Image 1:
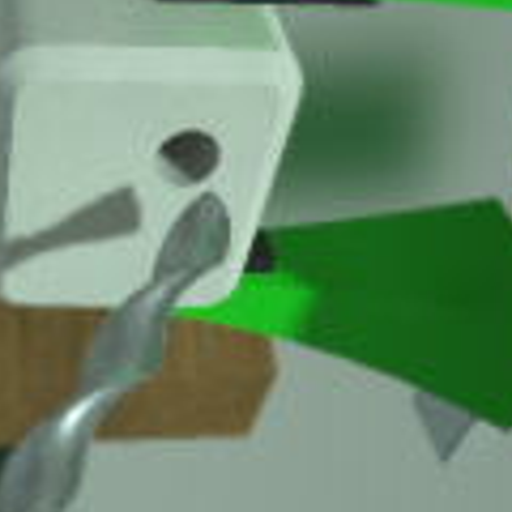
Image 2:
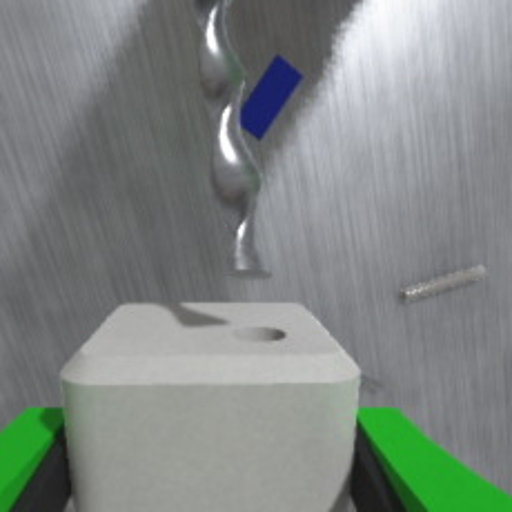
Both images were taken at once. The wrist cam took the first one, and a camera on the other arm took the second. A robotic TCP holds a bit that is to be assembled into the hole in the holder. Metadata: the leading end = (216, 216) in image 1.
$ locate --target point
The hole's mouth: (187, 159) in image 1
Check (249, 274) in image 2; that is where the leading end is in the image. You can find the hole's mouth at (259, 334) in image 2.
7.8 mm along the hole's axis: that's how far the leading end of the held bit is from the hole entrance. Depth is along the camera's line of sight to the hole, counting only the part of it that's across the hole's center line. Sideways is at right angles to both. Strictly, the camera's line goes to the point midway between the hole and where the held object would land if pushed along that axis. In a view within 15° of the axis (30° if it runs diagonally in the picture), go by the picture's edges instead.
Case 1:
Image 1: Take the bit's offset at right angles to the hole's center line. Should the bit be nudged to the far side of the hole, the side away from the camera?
No

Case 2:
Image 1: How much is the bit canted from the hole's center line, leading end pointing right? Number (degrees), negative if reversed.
31
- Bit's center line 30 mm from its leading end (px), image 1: (77, 423)
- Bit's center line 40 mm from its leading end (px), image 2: (213, 11)
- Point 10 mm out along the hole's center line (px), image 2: (260, 254)
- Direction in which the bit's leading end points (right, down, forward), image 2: [0.11, 0.96, -0.27]
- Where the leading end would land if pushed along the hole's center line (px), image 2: (248, 338)
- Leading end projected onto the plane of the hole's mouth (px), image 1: (203, 171)
